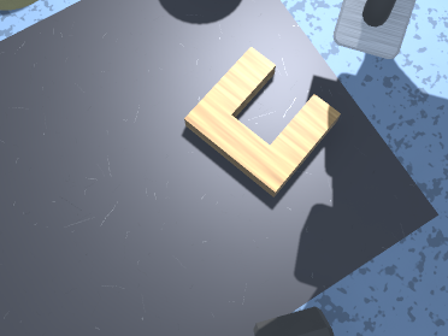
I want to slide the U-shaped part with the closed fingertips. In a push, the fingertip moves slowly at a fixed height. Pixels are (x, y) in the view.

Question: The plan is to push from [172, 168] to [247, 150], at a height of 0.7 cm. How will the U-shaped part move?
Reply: It slides, and turns counterclockwise by about 15° (seen from above).
